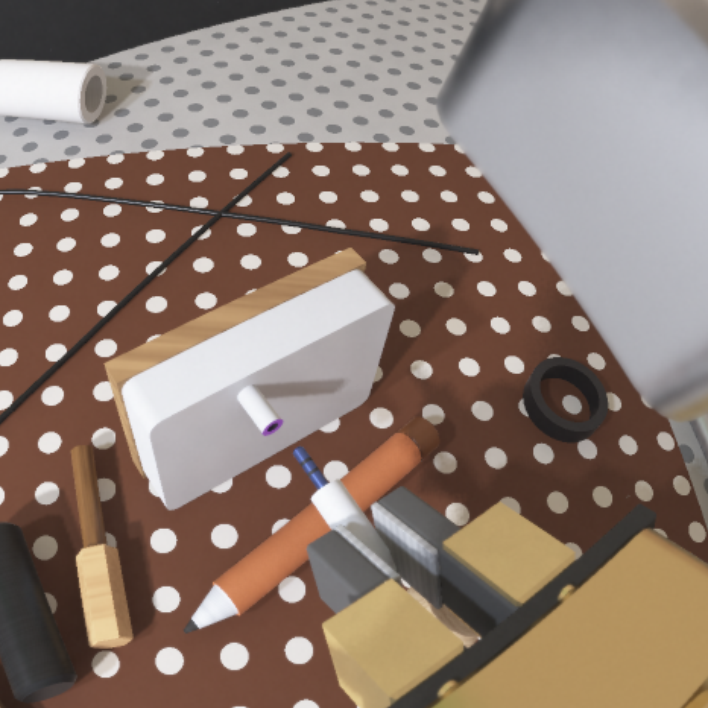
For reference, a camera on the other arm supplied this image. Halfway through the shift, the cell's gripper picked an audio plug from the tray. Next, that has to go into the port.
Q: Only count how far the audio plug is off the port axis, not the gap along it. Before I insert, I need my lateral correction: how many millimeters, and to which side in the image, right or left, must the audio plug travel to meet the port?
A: 1.8 mm, left
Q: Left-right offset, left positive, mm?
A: -1.8 mm
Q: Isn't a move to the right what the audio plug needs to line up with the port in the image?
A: No
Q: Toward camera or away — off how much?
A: 5.5 mm toward the camera.
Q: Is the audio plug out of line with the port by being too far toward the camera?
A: Yes
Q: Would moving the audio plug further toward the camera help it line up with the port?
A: No
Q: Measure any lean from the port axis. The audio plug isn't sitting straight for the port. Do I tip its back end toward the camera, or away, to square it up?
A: Toward
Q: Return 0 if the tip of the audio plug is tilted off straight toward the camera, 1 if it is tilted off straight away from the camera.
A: 0
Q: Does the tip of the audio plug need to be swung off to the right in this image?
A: No.
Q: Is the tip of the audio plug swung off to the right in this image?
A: Yes.
